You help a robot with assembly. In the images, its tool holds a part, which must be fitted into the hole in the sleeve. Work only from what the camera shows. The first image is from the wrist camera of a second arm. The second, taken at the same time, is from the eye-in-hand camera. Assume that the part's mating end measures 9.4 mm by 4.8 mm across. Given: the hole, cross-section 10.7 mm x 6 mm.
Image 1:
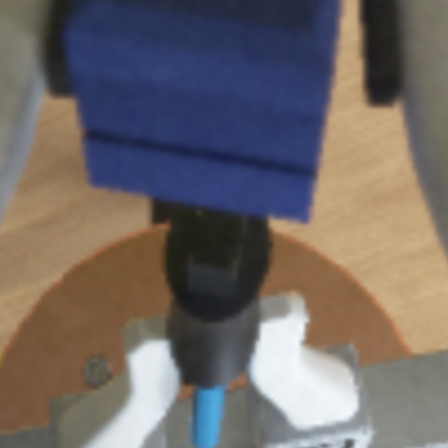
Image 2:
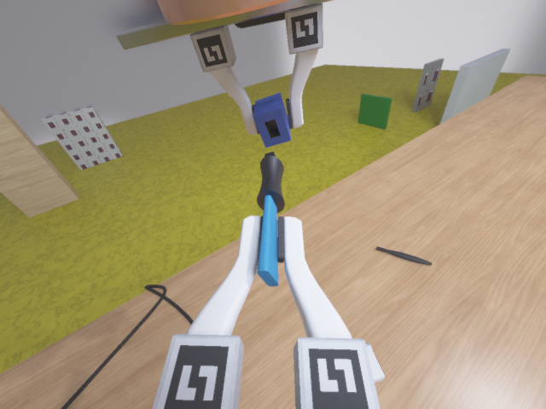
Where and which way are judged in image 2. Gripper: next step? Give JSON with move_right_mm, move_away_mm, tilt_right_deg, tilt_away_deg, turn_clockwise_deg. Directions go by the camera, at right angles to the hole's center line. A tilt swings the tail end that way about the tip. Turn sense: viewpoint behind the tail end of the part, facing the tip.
{"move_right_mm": -0.2, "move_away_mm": -0.2, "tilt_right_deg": 0, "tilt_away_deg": -1, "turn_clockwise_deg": 0}
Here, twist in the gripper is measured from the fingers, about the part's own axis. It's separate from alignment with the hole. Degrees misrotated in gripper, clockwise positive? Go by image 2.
-20°
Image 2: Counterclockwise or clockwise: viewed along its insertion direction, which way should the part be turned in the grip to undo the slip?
It should be turned clockwise in the grip.
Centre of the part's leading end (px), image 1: (219, 222)
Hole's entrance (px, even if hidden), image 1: (222, 77)
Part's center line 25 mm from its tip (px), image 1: (214, 307)
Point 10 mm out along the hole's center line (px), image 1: (220, 133)
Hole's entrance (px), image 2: (272, 129)
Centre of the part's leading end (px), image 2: (272, 159)
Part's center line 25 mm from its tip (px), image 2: (271, 194)
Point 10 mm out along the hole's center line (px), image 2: (272, 138)
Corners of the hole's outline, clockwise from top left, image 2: (264, 122), (274, 119), (280, 135), (270, 138)
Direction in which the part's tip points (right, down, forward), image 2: [0.02, -0.74, 0.67]
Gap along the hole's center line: 30 mm
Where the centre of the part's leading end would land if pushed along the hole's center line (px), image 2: (273, 129)
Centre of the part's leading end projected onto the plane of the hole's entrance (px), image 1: (224, 74)
